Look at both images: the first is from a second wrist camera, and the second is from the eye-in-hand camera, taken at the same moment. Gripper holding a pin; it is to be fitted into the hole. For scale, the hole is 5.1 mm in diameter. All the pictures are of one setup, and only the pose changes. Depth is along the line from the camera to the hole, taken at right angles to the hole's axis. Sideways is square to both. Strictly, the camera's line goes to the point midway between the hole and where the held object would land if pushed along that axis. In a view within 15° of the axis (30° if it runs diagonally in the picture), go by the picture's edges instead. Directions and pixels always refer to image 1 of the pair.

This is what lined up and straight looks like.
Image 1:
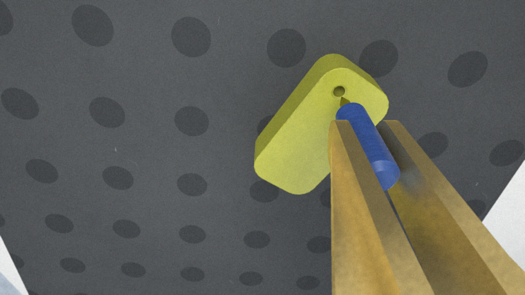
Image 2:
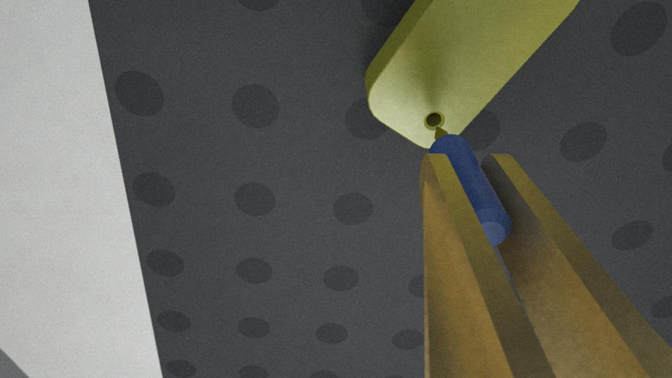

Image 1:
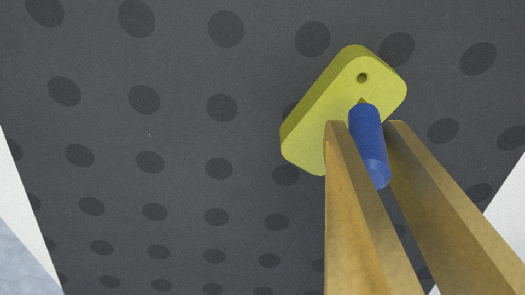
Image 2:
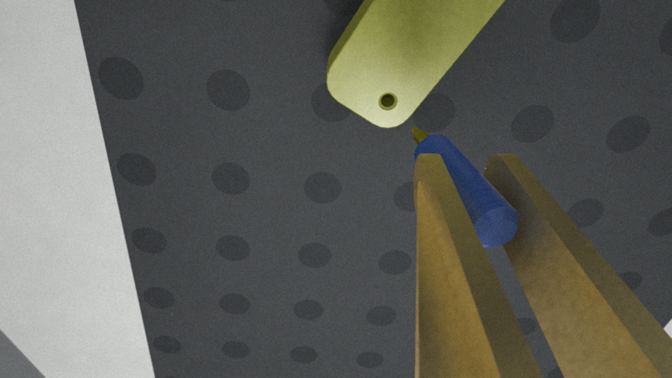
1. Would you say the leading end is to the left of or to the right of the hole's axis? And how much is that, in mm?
left, 6.0 mm

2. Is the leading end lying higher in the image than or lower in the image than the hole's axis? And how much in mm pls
higher, 0.4 mm

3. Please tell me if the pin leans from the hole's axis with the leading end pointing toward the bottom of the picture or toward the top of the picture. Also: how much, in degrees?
0 deg
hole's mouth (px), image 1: (362, 79)
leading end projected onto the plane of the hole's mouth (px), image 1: (349, 78)
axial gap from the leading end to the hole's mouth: 21.8 mm

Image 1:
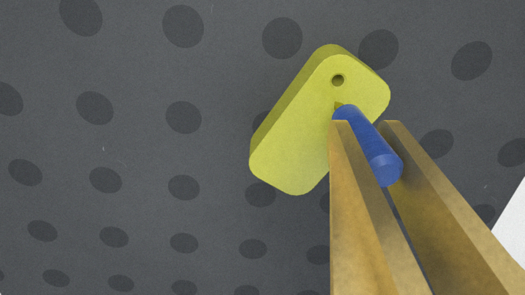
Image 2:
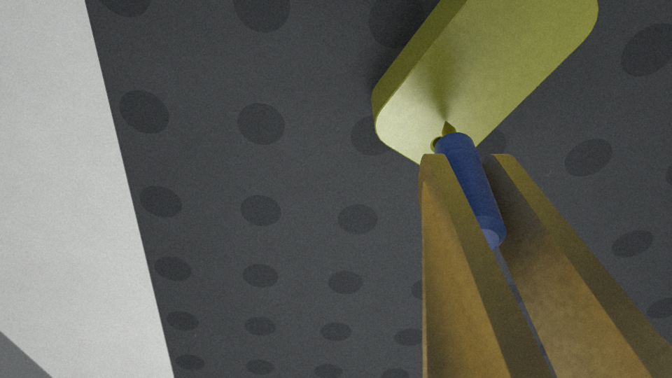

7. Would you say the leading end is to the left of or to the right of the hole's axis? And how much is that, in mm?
left, 5.0 mm

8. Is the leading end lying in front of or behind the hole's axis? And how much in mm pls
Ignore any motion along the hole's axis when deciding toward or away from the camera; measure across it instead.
behind, 7.1 mm

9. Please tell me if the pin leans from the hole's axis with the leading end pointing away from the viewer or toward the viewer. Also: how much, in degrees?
toward, 2 deg
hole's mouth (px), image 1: (338, 81)
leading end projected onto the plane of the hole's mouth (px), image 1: (335, 101)
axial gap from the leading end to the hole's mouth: 0.2 mm
